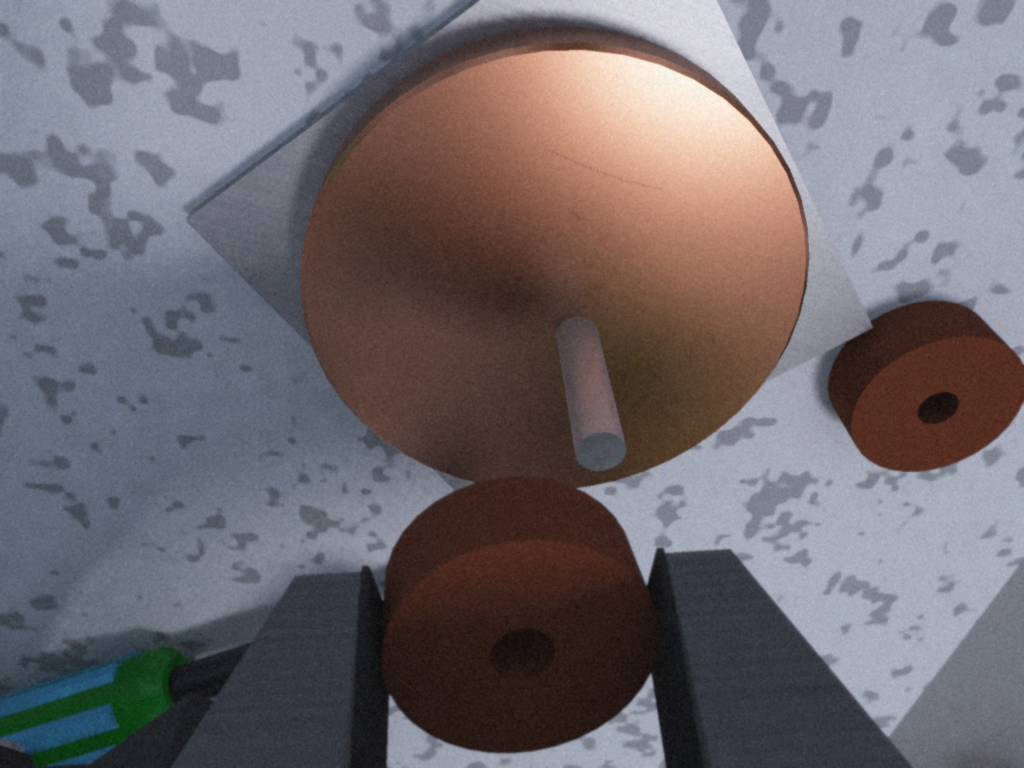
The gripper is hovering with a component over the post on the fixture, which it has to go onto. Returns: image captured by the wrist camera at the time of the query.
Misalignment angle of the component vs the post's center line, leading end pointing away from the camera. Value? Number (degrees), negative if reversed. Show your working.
If it were straight, the component would be seen about 50° from end-on
It's seen about 40° from end-on
Its rear end leans 50 - 40 = 10° towards the camera, so its leading end points away from the camera
Answer: 10
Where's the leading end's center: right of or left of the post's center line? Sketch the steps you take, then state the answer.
Leading end at (510, 581), post at (600, 451)
Gap along the axis ≈ 14.0 mm
Pushed straight on, it lands at (505, 496)
Its miss has a component of 99.8 px left
Scale that way ≈ 7.93 px/mm
Offset = 99.8 / 7.93 = 12.6 mm
Answer: left
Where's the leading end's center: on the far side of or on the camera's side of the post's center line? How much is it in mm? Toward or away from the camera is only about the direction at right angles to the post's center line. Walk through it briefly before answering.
Leading end at (510, 581), post at (600, 451)
Gap along the axis ≈ 14.0 mm
Pushed straight on, it lands at (505, 496)
Its miss has a component of 33.0 px away from the camera
Scale that way ≈ 5.87 px/mm
Offset = 33.0 / 5.87 = 5.6 mm
Answer: far side, 5.6 mm
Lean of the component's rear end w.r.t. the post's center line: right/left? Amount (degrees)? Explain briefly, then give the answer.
Leading end at (510, 581)
10 mm back along its center line: (521, 644)
If it were straight, that would be at (514, 656)
The difference has a component of 8.6 px right
At about 9.57 px/mm, that's 8.6 / 9.57 = 0.9 mm
Its rear end leans asin(0.9 / 10) = 5° that way, so its leading end points left
Answer: right, 5°
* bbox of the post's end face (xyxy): [575, 432, 625, 470]
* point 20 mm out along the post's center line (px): (626, 577)
